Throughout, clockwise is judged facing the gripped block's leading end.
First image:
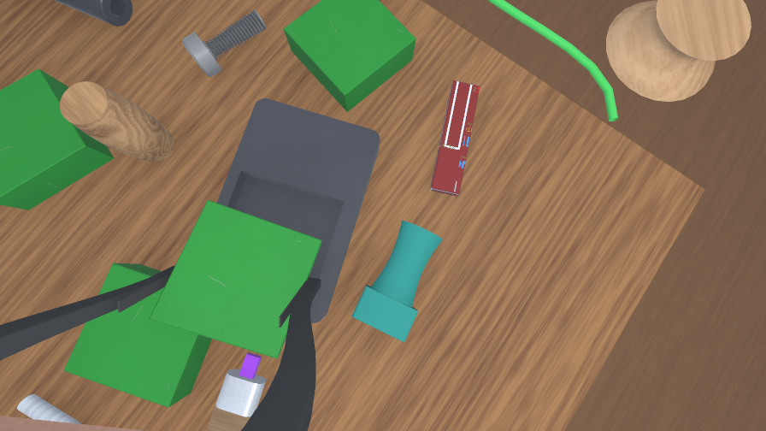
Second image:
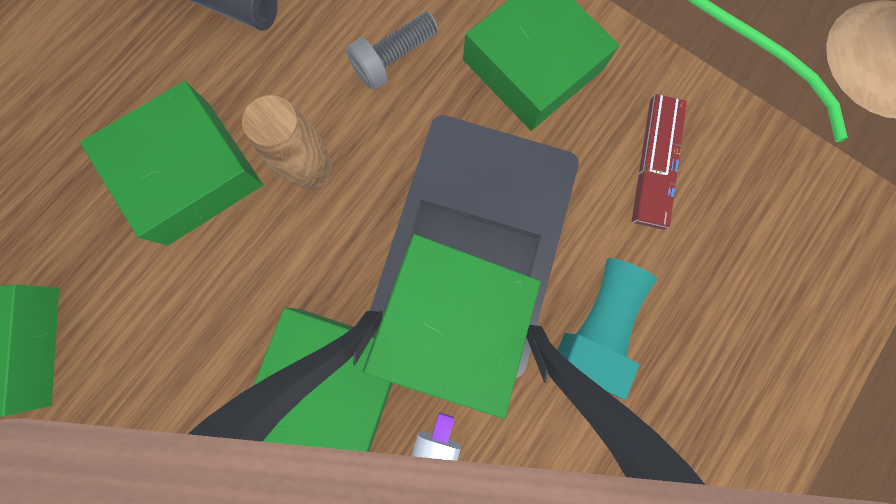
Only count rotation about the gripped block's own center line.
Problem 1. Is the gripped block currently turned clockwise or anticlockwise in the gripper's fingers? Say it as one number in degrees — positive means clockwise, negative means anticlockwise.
-13
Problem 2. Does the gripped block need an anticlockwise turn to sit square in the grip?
no
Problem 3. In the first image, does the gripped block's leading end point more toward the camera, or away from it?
away
